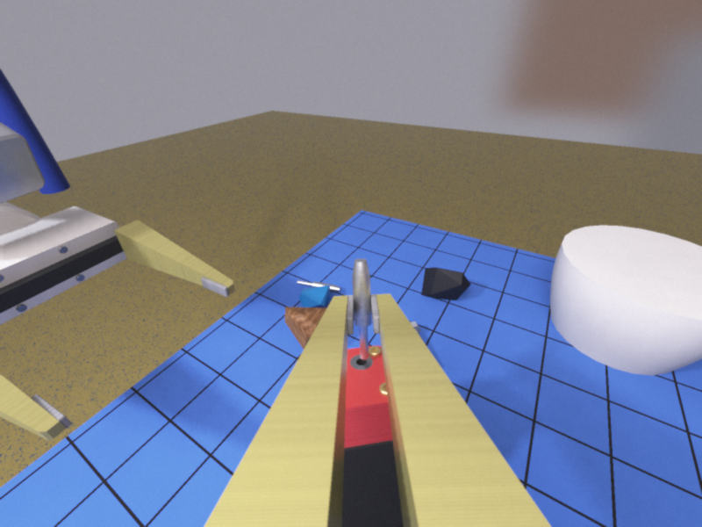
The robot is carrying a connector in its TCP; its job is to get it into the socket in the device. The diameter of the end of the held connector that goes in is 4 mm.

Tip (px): (364, 358)
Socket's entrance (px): (361, 361)
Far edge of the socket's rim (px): (361, 358)
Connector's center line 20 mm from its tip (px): (362, 318)
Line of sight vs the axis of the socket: 50.1°
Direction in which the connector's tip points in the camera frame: [0.05, 0.95, 0.30]
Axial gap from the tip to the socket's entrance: 1.6 mm
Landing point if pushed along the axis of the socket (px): (364, 361)
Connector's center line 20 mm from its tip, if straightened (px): (362, 320)
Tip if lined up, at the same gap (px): (361, 359)
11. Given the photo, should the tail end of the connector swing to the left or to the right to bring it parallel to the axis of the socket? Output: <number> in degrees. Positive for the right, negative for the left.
-0.3
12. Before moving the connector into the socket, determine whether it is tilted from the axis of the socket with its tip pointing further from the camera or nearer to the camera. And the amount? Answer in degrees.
4.8° nearer
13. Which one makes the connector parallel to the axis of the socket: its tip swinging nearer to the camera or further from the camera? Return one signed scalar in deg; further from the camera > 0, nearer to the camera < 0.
+4.8
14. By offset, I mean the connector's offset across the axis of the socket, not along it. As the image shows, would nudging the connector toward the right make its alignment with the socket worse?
Yes
